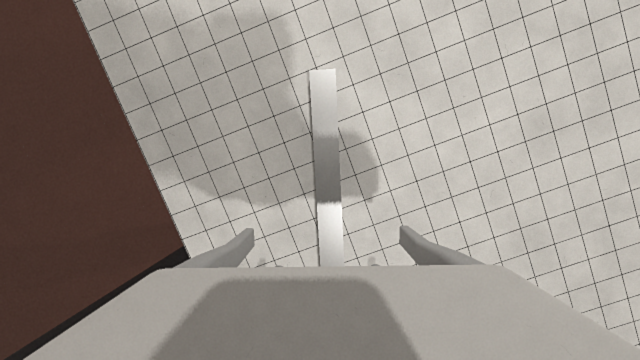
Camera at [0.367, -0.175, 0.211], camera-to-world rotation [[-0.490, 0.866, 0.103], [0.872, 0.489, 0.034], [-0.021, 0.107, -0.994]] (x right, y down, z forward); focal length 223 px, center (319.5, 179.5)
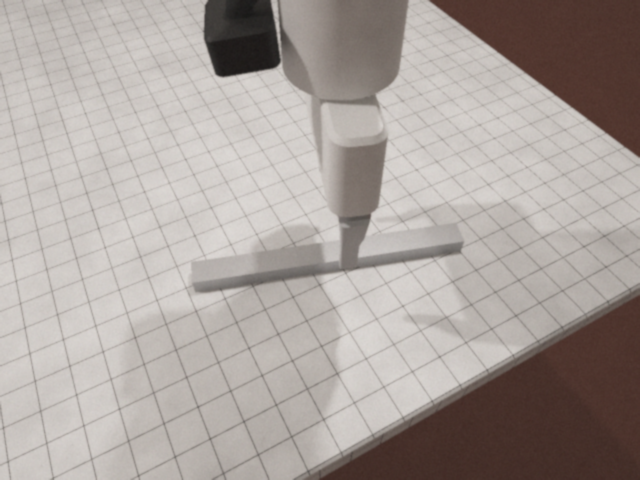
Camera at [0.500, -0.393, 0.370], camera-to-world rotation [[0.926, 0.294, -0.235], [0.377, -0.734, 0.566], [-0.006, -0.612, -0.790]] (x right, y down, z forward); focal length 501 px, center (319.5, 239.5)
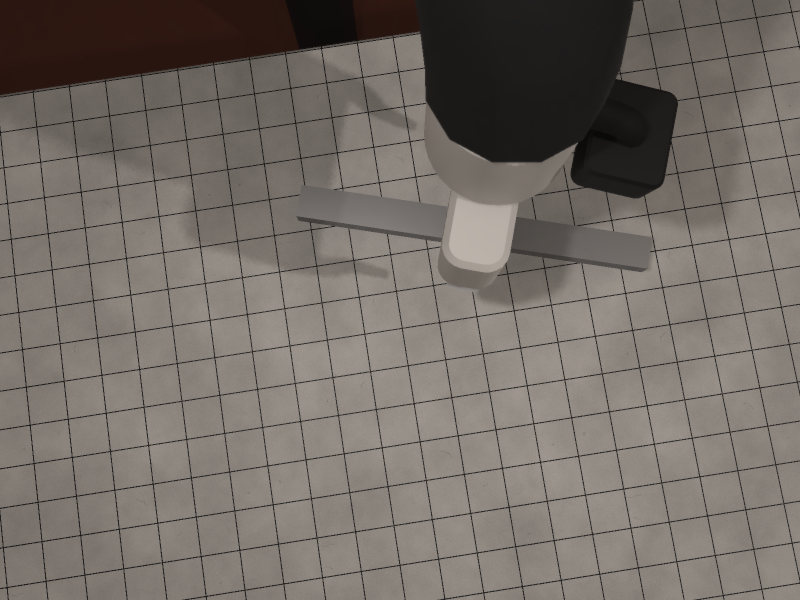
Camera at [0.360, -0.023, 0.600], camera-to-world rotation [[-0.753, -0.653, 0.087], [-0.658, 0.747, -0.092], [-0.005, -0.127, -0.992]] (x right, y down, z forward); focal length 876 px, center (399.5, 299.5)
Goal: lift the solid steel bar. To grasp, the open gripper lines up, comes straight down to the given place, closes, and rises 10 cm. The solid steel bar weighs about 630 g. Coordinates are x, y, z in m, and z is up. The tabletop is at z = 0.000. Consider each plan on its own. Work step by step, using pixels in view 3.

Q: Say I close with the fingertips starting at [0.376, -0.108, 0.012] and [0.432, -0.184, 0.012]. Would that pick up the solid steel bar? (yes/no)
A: Open fingertips: [469, 300] and [480, 164]
Their height above the table: 0.012 m
Way in: clear.
The fingers overlap it by 0.003 m from their tips.
Width at the pads: 0.022 m
Once gripped, the pads press on it head-on.
Weight: about 630 g
Center of mass: [472, 228], 0.002 m horizontally from the middle of where it's gripped
The pads can hold that.
Answer: yes

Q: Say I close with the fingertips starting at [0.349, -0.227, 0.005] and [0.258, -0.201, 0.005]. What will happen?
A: Open fingertips: [610, 198] and [690, 312]
Their height above the table: 0.005 m
Way in: clear.
The fingers overlap it by 0.010 m from their tips.
They meet a corner or a slope.
That's too steep for friction to hold.
Answer: It slips out as the fingers close.
